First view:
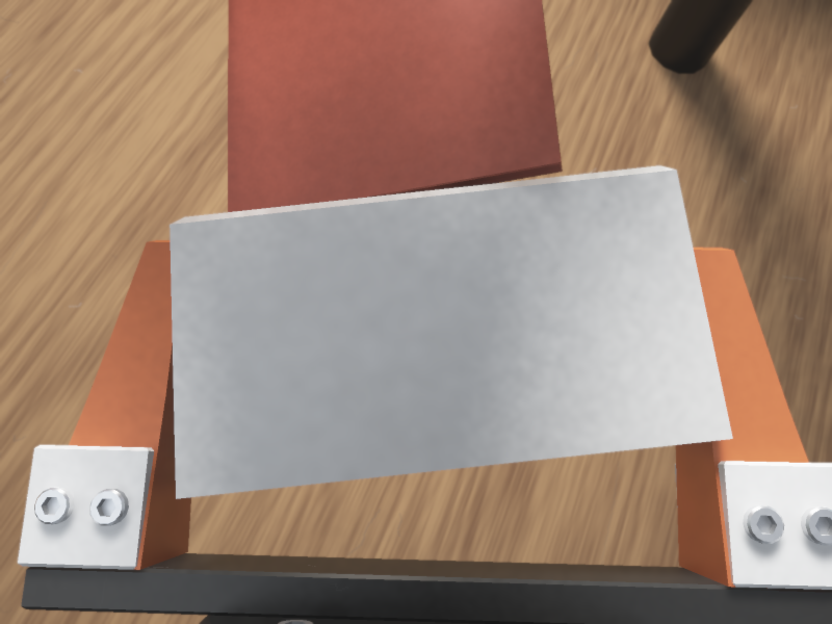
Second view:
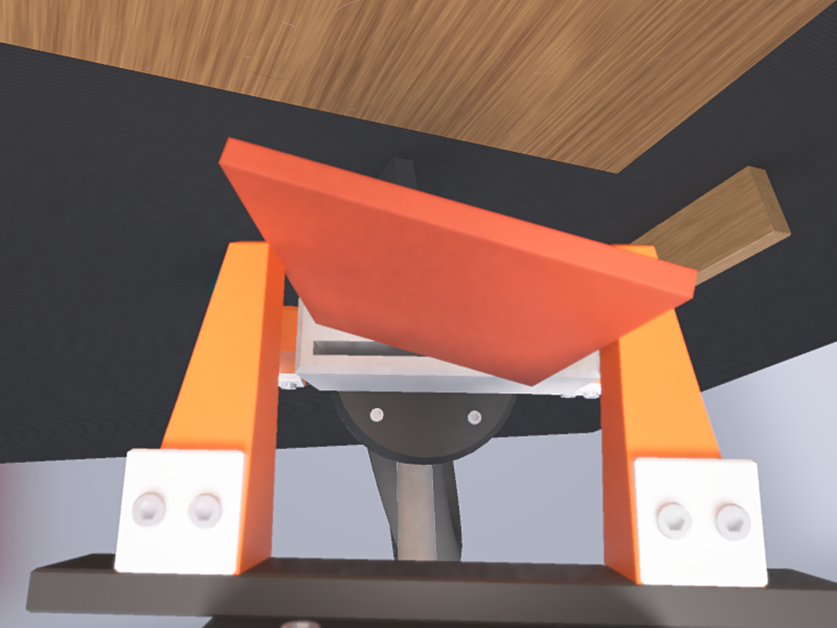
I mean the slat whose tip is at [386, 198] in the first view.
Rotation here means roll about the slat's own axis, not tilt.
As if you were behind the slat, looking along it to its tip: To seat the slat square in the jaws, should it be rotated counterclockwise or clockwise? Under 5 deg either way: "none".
counterclockwise
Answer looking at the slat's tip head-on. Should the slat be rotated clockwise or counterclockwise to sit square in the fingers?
clockwise
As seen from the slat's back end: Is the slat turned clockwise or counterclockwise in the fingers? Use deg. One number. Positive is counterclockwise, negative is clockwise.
-15
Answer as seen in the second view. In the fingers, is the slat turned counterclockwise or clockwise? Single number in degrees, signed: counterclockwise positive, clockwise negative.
-15
